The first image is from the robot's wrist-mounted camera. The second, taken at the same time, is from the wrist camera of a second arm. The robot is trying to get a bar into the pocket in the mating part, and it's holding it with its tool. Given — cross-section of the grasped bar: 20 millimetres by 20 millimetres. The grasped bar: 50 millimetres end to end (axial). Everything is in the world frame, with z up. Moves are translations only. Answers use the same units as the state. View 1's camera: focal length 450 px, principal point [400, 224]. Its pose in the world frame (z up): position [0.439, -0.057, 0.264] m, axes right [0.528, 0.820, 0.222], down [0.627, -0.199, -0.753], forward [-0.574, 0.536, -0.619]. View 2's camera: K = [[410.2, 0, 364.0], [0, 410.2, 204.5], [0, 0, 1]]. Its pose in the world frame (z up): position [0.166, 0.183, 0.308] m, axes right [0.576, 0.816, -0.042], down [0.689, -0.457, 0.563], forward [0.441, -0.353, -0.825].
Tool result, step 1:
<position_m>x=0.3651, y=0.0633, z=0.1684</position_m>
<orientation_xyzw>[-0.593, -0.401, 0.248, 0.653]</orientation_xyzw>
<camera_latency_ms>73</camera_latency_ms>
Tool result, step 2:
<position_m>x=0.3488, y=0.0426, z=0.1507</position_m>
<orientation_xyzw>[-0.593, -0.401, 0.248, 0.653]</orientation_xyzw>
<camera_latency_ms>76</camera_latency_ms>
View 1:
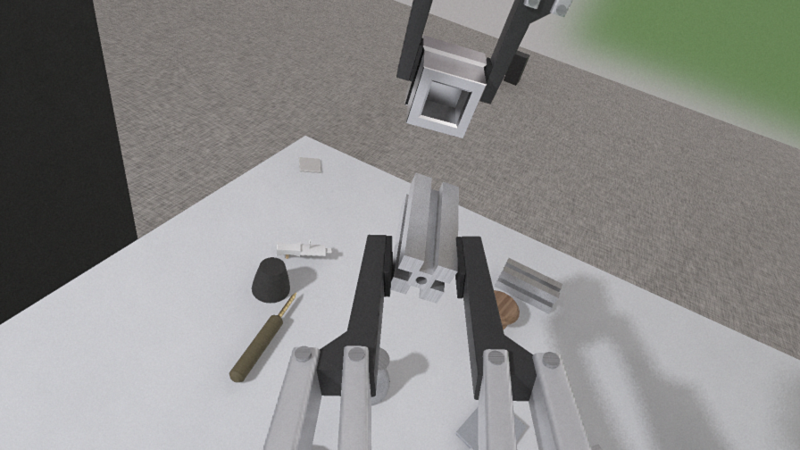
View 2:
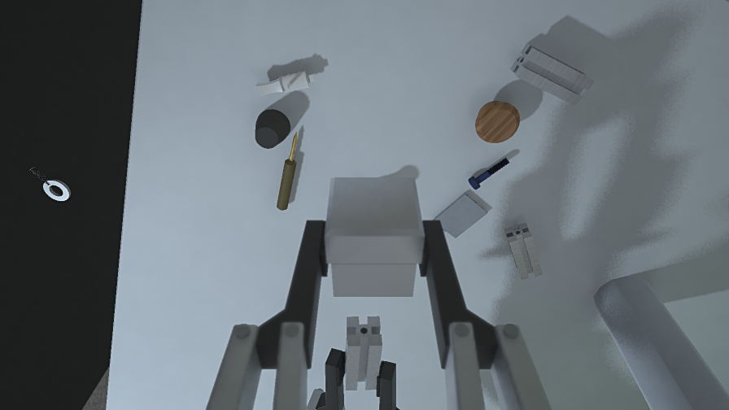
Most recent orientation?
[-0.593, -0.401, 0.248, 0.653]

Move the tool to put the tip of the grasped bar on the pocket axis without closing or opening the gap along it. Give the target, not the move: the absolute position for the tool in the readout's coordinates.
x=0.3521, y=0.0458, z=0.1616

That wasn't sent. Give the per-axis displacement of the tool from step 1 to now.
x=-0.0163, y=-0.0207, z=-0.0177

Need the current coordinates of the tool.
x=0.3488, y=0.0426, z=0.1507

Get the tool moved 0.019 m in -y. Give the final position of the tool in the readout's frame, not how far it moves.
x=0.3488, y=0.0236, z=0.1507
